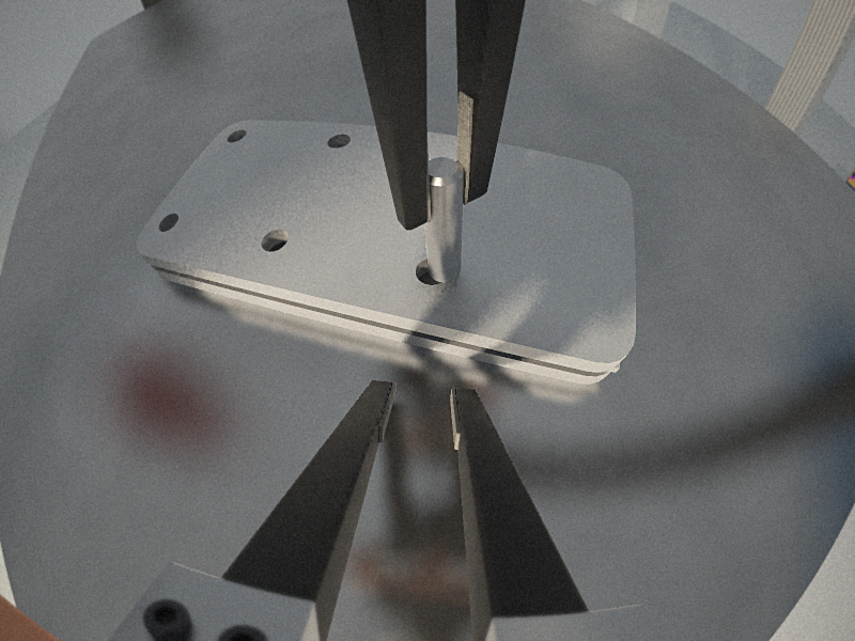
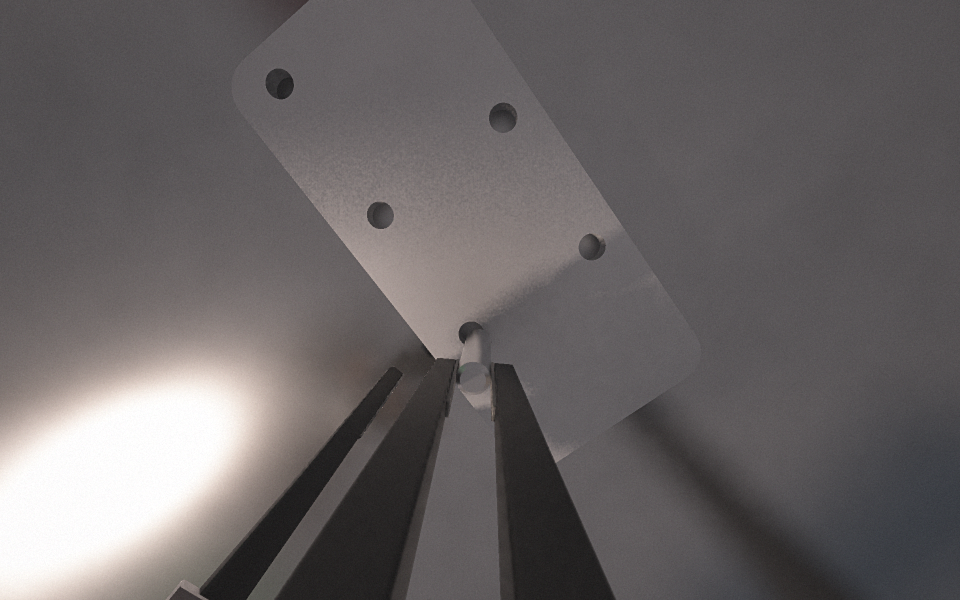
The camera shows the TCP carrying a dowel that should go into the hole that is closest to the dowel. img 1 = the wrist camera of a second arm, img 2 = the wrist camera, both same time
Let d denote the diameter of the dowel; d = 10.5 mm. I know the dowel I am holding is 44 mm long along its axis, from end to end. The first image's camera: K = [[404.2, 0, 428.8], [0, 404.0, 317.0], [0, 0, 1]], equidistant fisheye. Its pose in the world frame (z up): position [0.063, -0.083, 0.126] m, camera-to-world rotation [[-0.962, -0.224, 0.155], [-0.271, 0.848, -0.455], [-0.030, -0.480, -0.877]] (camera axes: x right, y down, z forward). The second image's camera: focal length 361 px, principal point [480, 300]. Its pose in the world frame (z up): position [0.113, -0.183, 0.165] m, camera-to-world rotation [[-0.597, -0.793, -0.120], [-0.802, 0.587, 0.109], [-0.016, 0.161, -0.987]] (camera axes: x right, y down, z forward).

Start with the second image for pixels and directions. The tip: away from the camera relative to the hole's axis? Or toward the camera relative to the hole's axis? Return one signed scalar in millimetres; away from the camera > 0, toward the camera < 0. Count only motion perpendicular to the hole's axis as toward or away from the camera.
2.3

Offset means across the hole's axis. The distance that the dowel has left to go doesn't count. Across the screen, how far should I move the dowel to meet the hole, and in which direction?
3.3 mm to the left

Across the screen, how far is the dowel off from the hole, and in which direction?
3.3 mm to the right
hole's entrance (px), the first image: [432, 271]
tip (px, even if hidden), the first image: [444, 271]
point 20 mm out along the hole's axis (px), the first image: [430, 230]
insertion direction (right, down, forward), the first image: [0.03, 0.48, 0.88]
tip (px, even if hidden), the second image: [478, 340]
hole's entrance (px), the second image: [471, 334]
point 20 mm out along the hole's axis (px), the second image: [469, 348]
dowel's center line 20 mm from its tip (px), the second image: [476, 355]
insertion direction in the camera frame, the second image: [0.02, -0.16, 0.99]
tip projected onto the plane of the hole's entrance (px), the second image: [478, 340]
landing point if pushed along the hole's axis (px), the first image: [444, 271]
